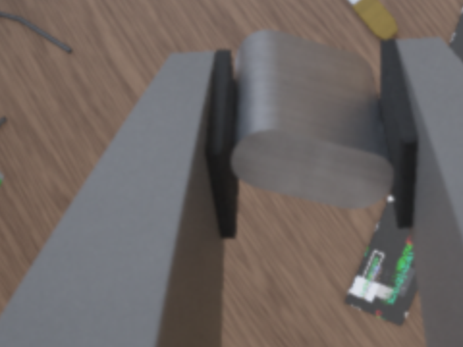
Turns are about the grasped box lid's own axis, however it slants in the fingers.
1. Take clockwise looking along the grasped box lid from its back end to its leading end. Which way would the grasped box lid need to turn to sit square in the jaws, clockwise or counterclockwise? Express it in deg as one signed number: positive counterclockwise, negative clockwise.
24

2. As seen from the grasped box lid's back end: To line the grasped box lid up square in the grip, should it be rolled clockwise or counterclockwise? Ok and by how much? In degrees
24 degrees counterclockwise

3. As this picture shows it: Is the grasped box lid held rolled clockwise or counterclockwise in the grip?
clockwise
